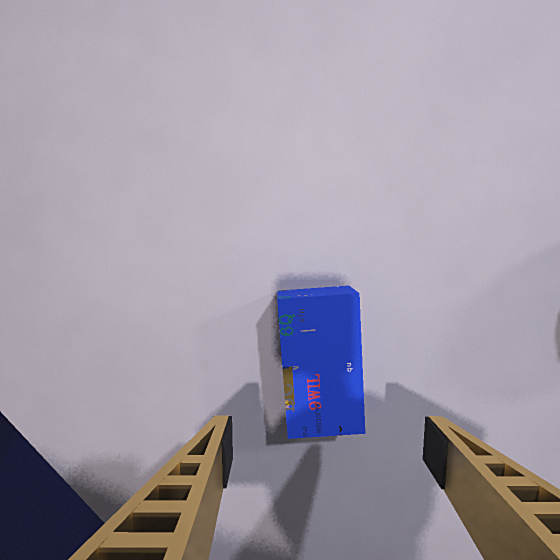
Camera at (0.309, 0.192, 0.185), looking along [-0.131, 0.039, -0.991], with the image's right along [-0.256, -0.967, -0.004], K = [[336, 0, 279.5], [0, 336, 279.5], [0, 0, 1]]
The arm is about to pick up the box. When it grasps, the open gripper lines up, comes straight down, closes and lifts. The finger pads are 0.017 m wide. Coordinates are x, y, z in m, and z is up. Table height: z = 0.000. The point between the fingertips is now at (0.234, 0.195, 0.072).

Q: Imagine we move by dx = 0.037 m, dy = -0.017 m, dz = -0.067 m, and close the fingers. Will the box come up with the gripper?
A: Yes.

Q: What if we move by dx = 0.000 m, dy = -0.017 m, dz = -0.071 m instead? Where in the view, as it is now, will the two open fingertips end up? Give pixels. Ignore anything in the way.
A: (278, 355) and (399, 355)

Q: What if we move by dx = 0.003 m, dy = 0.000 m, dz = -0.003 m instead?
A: (231, 425) and (418, 425)
